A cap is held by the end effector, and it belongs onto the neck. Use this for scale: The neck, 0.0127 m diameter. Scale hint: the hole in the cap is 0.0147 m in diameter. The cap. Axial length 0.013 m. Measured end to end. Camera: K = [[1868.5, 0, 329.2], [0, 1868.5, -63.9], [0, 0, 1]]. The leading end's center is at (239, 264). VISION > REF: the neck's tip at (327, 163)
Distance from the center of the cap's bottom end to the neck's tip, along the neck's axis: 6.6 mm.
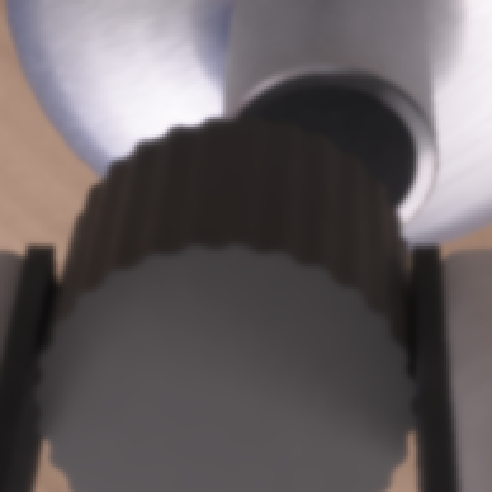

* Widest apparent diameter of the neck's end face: 222 px
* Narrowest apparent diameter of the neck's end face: 185 px
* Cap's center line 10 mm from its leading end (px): (228, 376)
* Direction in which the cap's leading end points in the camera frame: [0.01, -0.39, 0.92]
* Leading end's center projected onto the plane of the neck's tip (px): (245, 194)
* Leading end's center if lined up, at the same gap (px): (327, 232)
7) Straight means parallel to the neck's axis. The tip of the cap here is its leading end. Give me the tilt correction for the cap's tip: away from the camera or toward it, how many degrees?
Toward the camera, 4°
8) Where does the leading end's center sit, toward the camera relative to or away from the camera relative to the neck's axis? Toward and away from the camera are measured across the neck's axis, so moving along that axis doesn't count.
Away
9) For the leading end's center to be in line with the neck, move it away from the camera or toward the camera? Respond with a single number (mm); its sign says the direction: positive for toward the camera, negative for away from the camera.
2
